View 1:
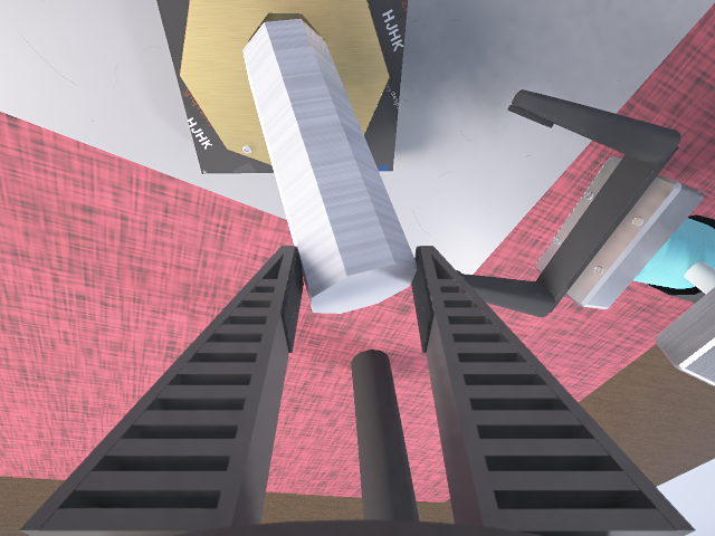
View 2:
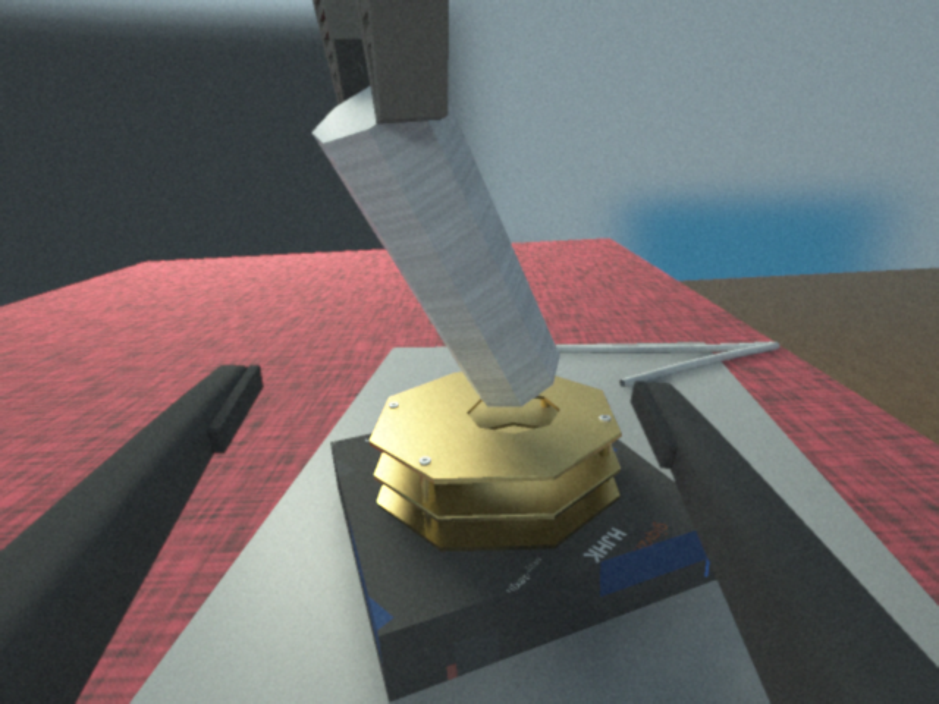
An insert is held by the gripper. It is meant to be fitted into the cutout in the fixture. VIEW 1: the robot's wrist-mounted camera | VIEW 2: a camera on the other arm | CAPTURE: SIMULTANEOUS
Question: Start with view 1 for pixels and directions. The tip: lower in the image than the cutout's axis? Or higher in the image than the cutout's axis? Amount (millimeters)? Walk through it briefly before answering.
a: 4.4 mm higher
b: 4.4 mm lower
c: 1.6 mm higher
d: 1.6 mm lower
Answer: Tip at (286, 61), cutout at (288, 58)
Gap along the axis ≈ 18.2 mm
Pushed straight in, it lands at (288, 55)
Its miss has a component of 3.7 px toward the top of the picture
Scale that way ≈ 2.25 px/mm
Offset = 3.7 / 2.25 = 1.6 mm
Final answer: c

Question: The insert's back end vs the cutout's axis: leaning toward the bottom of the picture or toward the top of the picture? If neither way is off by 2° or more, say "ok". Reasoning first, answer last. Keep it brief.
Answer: Tip at (286, 61)
50 mm back along its center line: (313, 141)
If it were straight, that would be at (277, 86)
The difference has a component of 61.1 px toward the bottom of the picture
At about 2.68 px/mm, that's 61.1 / 2.68 = 22.8 mm
Its back end leans asin(22.8 / 50) = 27° that way, so its tip points toward the top of the picture
Final answer: Down

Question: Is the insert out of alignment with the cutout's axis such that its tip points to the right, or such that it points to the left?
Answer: Left
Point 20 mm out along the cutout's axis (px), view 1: (286, 66)
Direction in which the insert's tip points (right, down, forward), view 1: [-0.30, -0.88, 0.37]
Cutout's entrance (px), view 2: (513, 410)
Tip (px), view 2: (515, 371)
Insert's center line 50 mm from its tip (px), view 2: (469, 284)
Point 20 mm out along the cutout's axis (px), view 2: (511, 368)
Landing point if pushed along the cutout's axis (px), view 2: (516, 410)

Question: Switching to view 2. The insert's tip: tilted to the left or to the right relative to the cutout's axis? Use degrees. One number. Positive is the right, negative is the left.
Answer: 19

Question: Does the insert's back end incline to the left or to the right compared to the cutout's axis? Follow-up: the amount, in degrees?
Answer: Left, 19°
